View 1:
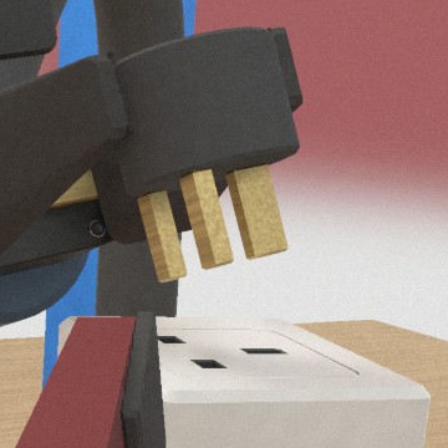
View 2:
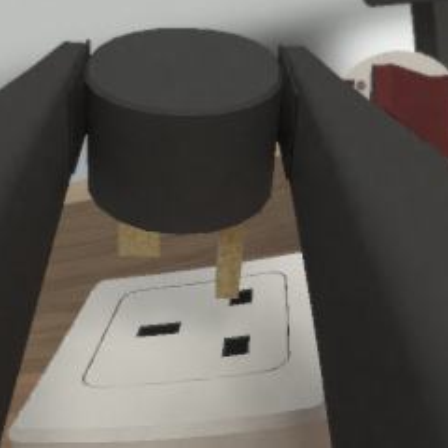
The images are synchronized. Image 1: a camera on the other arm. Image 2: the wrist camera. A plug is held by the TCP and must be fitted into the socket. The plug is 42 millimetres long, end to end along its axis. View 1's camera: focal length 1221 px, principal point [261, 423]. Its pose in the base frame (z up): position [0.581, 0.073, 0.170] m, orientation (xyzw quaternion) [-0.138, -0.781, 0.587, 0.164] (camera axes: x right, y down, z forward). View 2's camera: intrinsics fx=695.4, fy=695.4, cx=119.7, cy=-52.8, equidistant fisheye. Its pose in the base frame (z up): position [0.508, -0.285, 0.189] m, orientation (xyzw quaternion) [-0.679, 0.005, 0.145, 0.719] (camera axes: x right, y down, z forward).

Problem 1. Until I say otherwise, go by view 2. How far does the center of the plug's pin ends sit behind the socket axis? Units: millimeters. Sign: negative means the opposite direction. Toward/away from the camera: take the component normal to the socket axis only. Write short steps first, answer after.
View 2: bottom at [177, 253], socket at [193, 325]
View 1: bottom at [236, 263], socket at [231, 351]
Let g be the gap along the axis, d the offset away from view 2's camera, and s the offset to the right in view 2
s ≈ -0.2 mm
In view 2 it looks 15.3 mm out along the axis: 0.89 g + 0.46 d = 15.3
In view 1 it looks 17.9 mm out along the axis: 0.98 g - 0.17 d - 0.12 s = 17.9
Solving: g = 18.0 mm, d = -1.5 mm
So: -1.5

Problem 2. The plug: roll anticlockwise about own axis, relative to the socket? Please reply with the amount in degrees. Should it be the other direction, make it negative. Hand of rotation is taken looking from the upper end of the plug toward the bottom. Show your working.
Across its bottom, its midline runs from [119, 250] to [234, 254]
Matched to the socket, that would run from [120, 248] to [234, 257]
So it's rolled about 4° anticlockwise
So: 4

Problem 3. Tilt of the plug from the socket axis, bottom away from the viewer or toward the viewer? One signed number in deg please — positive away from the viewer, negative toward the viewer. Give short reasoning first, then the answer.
If it were straight, the plug would be seen about 69° from end-on
It's seen about 51° from end-on
Its upper end leans 69 - 51 = 18° toward the viewer, so its bottom points away from the viewer
So: 18

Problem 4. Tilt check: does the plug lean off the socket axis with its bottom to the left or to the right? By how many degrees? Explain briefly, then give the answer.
Bottom at [177, 253]
30 mm back along its center line: [182, 124]
If it were straight, that would be at [147, 112]
The difference has a component of 30.5 px to the right
At about 5.35 px/mm, that's 30.5 / 5.35 = 5.7 mm
Its upper end leans asin(5.7 / 30) = 11° that way, so its bottom points to the left
So: Left, 11°
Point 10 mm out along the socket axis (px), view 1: [235, 303]
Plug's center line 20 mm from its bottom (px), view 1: [211, 166]
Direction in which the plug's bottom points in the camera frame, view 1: [0.25, 0.96, 0.11]
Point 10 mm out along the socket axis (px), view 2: [185, 284]
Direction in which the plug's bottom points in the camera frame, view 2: [0.01, 0.97, 0.23]
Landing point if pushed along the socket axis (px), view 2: [193, 328]
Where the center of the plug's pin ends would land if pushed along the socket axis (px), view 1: [228, 349]

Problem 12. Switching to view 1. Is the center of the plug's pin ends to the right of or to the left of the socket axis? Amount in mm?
Left, 0.6 mm
